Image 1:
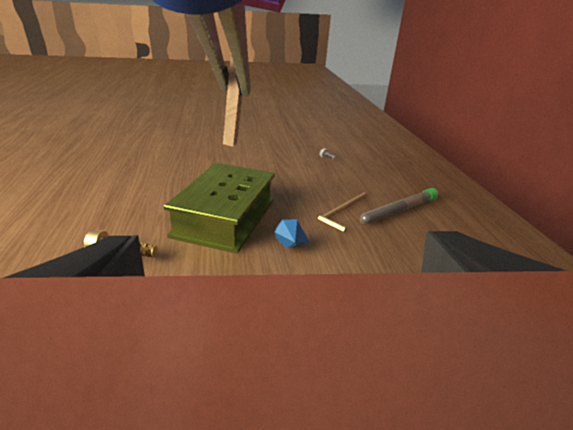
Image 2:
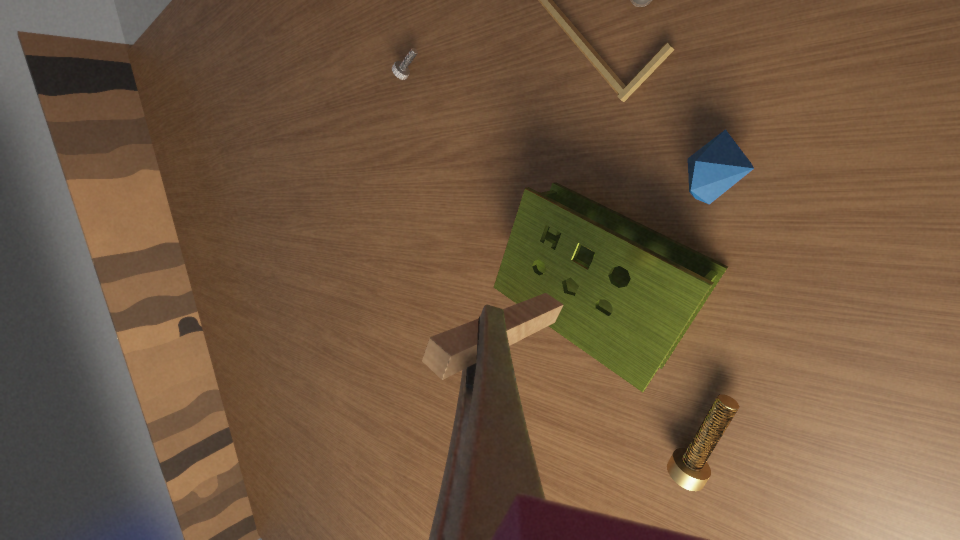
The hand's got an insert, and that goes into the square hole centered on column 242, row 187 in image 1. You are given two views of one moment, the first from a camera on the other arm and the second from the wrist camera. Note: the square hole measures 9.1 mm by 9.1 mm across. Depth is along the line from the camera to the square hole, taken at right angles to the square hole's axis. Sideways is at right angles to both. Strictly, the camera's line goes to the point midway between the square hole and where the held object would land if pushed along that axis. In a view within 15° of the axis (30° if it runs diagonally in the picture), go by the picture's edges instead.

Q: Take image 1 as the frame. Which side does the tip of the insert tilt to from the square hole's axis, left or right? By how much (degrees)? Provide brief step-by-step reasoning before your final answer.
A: Tip at (230, 143)
30 mm back along its center line: (233, 107)
If it were straight, that would be at (229, 106)
The difference has a component of 4.1 px right
At about 1.3 px/mm, that's 4.1 / 1.3 = 3.2 mm
Its back end leans asin(3.2 / 30) = 6° that way, so its tip points left
So: 6° left
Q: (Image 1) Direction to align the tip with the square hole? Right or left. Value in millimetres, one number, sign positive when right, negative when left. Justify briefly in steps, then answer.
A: Tip at (230, 143), square hole at (242, 187)
Gap along the axis ≈ 44.2 mm
Pushed straight in, it lands at (230, 192)
Its miss has a component of 11.7 px left
Scale that way ≈ 1.13 px/mm
Offset = 11.7 / 1.13 = 10.4 mm
So: 10.4
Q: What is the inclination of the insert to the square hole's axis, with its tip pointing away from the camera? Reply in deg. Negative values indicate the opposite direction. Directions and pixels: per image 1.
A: 2
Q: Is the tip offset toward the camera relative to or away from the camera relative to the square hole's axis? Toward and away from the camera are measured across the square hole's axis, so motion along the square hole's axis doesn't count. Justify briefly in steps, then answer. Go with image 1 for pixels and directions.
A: Image 1: tip at (230, 143), square hole at (242, 187)
Image 2: tip at (550, 307), square hole at (583, 256)
Let g be the gap along the axis, d the offset away from image 1's camera, and s the offset to the right in image 1
s ≈ -10.3 mm
In image 1 it looks 35.8 mm out along the axis: 0.9 g + 0.44 d + 0.01 s = 35.8
In image 2 it looks 13.1 mm across the axis (down is positive): -0.5 d - 0.86 s = 13.1
Solving: g = 44.0 mm, d = -8.5 mm
So: toward
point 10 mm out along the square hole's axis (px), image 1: (242, 177)
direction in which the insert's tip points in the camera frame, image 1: [-0.16, 0.83, 0.54]
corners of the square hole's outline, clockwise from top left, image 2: (578, 243), (594, 252), (587, 268), (572, 259)
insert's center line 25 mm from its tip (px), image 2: (516, 322)
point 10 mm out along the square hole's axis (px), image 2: (573, 261)
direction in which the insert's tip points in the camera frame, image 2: [0.62, -0.15, 0.77]
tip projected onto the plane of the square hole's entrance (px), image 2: (598, 279)
